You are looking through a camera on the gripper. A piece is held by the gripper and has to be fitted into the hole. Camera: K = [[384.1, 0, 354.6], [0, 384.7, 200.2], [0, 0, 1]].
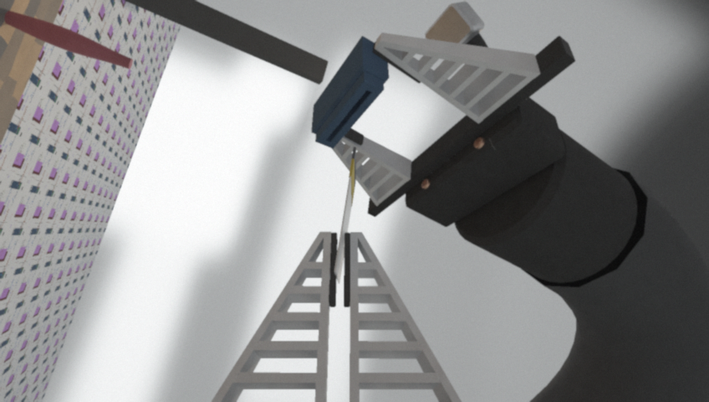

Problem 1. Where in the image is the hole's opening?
(347, 118)
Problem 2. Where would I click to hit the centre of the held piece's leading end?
(354, 166)
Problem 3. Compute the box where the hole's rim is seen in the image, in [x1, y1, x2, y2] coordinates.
[325, 90, 371, 142]
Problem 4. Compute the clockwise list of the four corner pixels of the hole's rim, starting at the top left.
(366, 90), (371, 92), (329, 142), (325, 140)
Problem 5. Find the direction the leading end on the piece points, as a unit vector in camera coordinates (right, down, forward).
[0.14, -0.94, 0.32]
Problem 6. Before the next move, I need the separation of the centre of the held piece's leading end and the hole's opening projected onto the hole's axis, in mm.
24.8 mm
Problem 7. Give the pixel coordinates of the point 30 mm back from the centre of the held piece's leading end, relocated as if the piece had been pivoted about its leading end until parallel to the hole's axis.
(354, 243)
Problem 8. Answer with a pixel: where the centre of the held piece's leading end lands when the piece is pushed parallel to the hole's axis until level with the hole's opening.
(354, 115)
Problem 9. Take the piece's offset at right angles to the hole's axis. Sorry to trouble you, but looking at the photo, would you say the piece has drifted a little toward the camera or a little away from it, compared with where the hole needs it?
toward
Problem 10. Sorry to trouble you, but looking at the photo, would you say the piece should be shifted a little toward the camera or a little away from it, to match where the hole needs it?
away
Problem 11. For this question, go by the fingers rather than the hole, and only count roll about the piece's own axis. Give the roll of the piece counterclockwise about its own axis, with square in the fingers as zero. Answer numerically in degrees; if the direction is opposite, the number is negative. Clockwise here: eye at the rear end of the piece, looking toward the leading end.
1
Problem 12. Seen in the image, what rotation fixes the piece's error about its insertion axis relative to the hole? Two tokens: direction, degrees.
clockwise 31
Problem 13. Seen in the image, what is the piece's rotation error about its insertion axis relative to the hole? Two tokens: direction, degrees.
anticlockwise 31
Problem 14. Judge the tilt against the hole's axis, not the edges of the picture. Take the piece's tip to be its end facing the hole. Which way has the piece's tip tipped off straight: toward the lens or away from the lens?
Toward the lens, by 15°.
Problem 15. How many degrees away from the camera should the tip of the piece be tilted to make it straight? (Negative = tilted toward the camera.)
15°
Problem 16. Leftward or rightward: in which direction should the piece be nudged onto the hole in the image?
Leftward
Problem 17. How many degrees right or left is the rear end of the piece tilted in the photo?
8° left.
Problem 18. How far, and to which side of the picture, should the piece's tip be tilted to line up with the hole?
8° to the left
